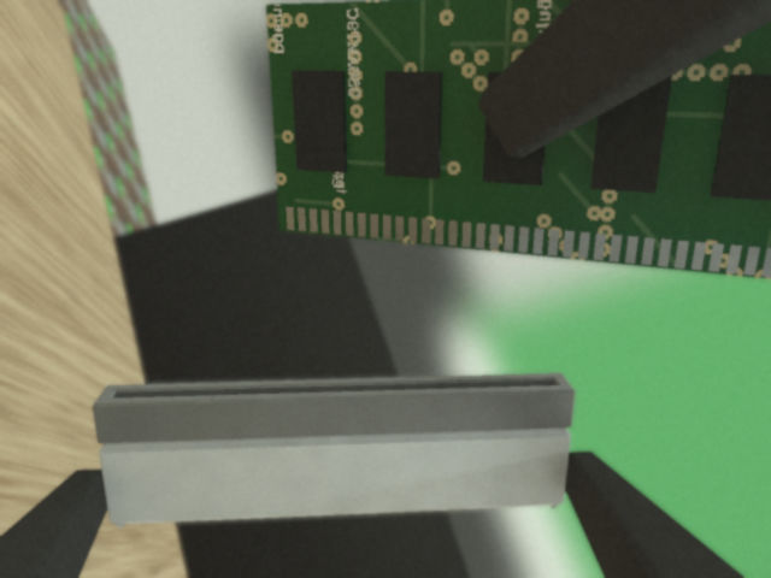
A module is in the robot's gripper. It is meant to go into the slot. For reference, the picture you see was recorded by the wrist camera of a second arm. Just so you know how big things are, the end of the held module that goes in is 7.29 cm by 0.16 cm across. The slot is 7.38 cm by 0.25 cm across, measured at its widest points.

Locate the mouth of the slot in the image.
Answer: [340, 387]
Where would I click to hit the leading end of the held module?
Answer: [512, 252]
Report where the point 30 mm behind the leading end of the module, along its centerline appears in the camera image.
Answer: [527, 20]
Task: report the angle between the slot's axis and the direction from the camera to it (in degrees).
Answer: 63.5 degrees
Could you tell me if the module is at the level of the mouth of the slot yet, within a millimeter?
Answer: no
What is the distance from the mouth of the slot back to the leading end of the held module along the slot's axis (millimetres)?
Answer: 26.2 mm
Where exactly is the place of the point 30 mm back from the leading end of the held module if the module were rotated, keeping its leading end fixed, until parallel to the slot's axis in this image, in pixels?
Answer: [528, 21]
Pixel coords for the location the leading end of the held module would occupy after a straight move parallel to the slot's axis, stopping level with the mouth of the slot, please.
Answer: [500, 418]
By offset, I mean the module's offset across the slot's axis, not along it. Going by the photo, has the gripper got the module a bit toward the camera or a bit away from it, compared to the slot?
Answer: A bit toward the camera, 8.8 mm.
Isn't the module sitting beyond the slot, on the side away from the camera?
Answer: No
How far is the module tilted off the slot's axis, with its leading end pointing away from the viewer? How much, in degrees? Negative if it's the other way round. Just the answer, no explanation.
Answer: 2.2
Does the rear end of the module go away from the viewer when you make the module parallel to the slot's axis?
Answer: yes
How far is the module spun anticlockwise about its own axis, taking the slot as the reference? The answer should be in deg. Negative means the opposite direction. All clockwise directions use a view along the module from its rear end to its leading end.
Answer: -24.8
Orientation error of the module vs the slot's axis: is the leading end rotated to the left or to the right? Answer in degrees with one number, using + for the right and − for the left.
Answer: 0.5
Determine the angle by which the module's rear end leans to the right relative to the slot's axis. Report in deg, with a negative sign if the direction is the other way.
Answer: -0.5
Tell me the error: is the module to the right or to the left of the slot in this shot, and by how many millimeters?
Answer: To the right, 25.7 millimeters
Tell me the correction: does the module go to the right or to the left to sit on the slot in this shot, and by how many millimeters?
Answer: To the left, 25.7 millimeters
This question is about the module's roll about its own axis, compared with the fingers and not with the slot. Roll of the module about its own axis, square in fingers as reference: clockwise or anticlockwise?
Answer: anticlockwise
